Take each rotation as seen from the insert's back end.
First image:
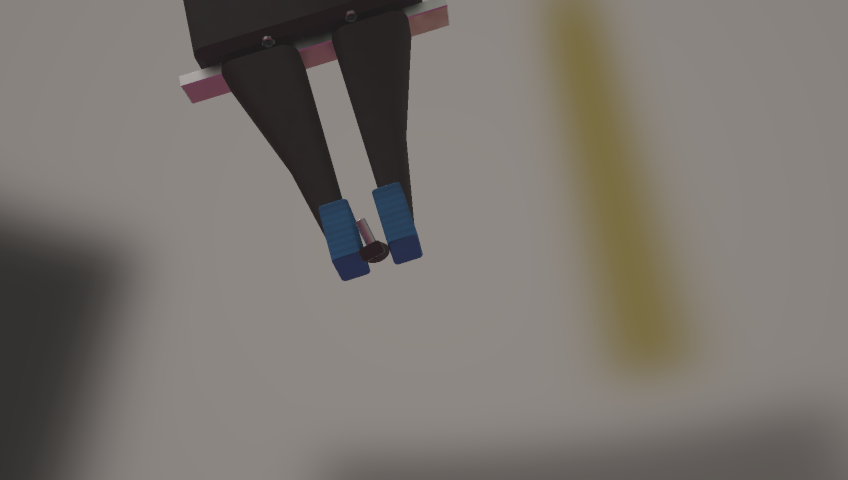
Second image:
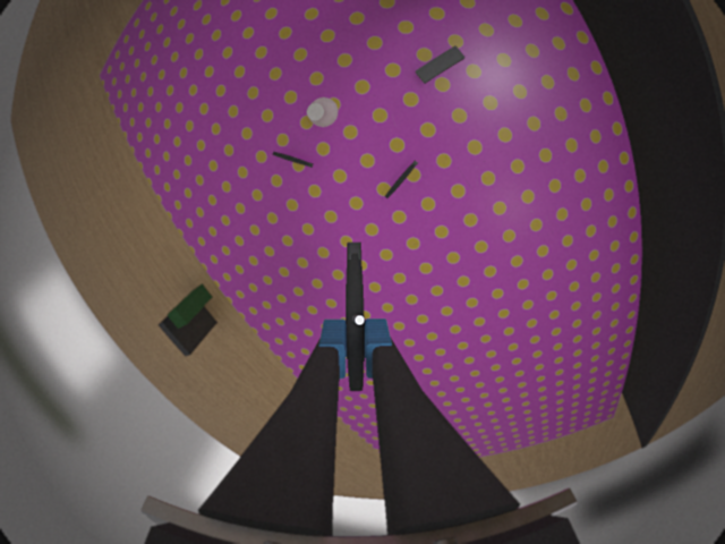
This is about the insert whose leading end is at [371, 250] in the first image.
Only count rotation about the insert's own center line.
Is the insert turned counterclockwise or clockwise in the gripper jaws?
Clockwise
